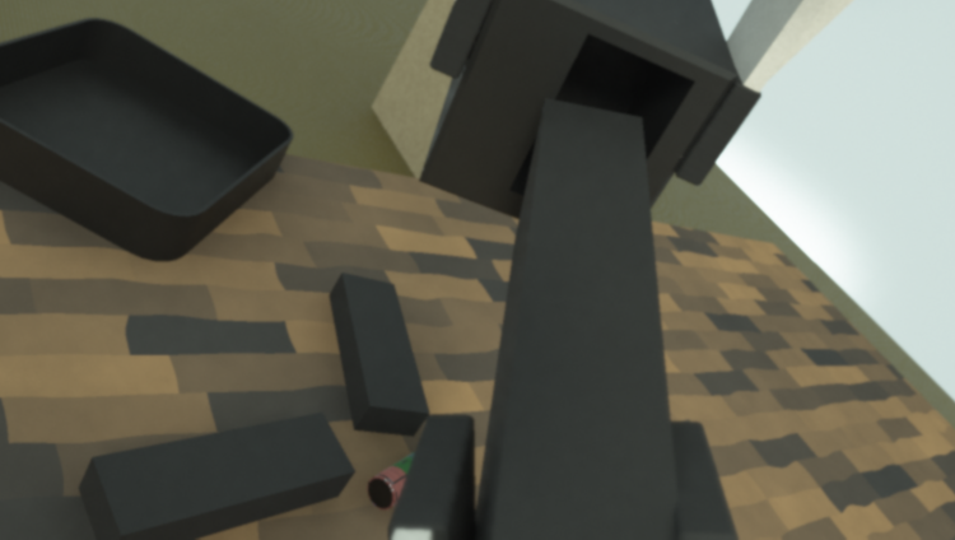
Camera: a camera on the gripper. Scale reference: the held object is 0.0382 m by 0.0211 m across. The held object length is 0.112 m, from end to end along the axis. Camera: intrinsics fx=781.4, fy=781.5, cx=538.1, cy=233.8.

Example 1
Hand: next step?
Turn the held object 12.9 deg clockwise, as seen from its back end. Shift the held object 5.0 mm right and 10.6 mm towards the camera. Then slide it straight in.

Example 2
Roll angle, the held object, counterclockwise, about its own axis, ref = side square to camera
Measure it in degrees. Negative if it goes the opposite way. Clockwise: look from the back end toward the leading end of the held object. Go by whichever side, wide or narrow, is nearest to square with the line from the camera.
-10.2

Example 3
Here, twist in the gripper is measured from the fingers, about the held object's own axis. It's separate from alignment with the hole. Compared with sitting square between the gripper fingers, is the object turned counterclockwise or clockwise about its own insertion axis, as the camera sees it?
Clockwise

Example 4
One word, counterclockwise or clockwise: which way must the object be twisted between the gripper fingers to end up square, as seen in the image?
counterclockwise

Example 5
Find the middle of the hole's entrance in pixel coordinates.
(597, 138)

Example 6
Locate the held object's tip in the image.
(574, 181)

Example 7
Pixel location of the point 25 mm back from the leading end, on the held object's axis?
(571, 248)

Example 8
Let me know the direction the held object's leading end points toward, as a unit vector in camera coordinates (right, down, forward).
[0.06, -0.59, 0.80]

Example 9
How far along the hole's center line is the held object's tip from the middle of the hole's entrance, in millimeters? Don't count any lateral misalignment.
1.0 mm

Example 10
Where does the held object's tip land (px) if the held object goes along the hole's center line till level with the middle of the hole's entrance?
(574, 179)
